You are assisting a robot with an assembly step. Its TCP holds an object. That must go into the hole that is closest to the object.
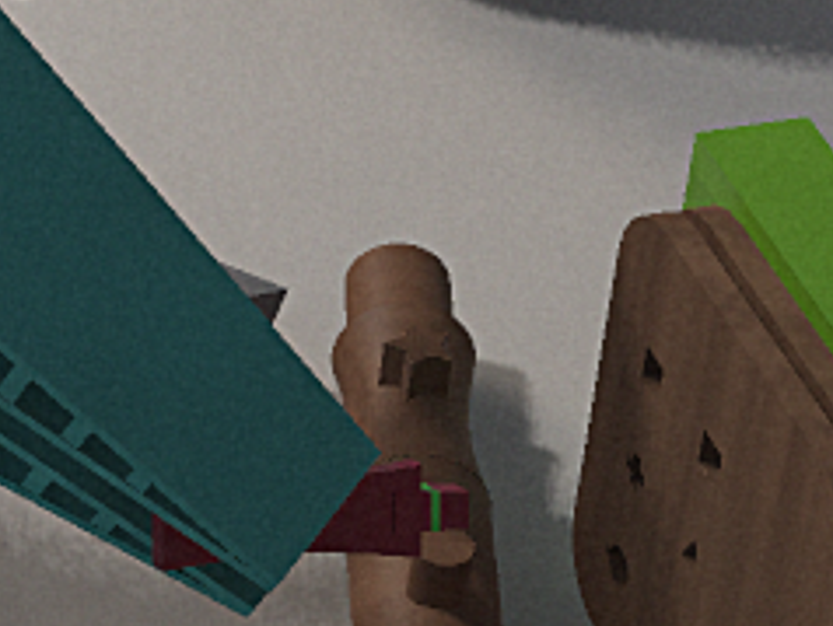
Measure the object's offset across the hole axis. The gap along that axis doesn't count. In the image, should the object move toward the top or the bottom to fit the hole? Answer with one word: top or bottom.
top
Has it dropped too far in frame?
Yes
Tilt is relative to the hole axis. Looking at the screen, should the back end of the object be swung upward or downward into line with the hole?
downward
